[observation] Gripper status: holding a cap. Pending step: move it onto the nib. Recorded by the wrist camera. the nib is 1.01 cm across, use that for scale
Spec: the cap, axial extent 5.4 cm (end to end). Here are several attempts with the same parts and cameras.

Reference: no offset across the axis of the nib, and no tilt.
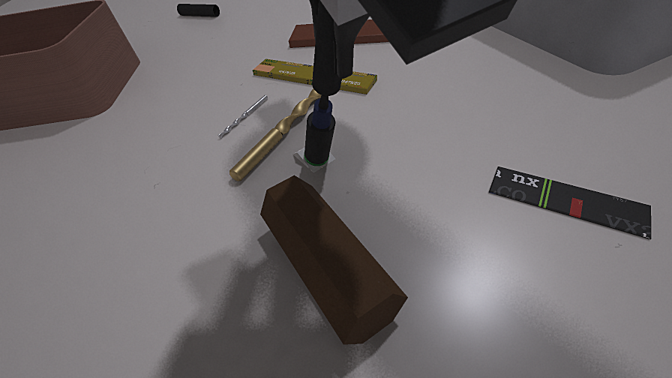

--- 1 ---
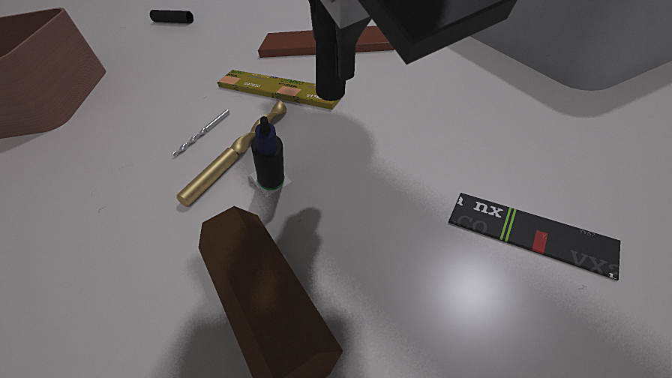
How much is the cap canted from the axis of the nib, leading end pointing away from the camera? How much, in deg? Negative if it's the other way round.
-9.7
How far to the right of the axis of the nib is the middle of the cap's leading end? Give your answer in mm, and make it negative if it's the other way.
+28.5
